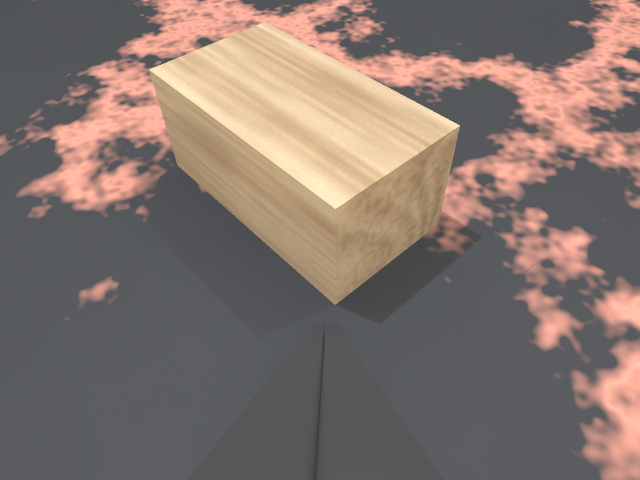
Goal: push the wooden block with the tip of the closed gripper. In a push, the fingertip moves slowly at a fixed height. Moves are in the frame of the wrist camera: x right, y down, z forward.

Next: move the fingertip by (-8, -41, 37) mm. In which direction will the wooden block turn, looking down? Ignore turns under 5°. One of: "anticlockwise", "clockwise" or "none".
anticlockwise

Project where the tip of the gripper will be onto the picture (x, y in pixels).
(299, 197)

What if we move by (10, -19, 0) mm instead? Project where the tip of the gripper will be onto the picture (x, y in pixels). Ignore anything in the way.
(359, 266)

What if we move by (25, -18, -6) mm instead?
(418, 271)

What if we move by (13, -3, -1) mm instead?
(370, 322)
